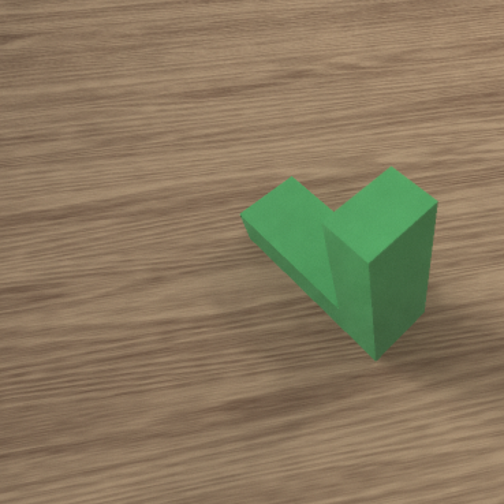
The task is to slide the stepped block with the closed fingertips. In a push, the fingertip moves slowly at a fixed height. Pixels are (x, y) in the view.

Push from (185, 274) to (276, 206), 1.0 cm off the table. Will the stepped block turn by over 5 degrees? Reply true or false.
true
